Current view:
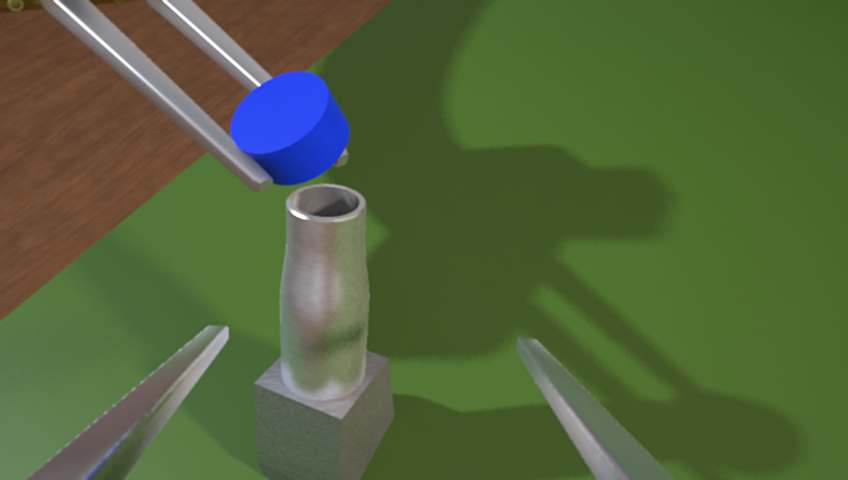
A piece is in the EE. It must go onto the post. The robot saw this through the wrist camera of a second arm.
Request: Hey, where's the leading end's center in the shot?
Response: x=302, y=145

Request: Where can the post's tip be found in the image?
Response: x=326, y=201

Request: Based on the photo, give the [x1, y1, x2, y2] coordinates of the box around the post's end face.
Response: [287, 184, 364, 219]

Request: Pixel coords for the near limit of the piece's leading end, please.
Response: x=310, y=180

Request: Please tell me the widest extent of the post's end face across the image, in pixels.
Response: 77 px

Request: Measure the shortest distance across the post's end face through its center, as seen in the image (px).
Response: 36 px

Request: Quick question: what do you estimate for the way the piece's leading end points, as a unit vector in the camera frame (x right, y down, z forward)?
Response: [0.31, 0.53, 0.79]

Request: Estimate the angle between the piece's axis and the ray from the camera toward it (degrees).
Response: 50°

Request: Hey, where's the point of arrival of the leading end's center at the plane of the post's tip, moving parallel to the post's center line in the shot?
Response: x=303, y=200

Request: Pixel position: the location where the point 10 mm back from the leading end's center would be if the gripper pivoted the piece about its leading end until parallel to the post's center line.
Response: x=302, y=108

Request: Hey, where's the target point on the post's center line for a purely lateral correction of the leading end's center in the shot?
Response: x=327, y=146

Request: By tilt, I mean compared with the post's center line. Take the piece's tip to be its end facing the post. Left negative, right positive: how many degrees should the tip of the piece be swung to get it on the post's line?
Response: -26°

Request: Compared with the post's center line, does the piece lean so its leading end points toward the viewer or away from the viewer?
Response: away

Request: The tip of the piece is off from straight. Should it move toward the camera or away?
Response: toward

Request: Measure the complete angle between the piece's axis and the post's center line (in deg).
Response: 34°
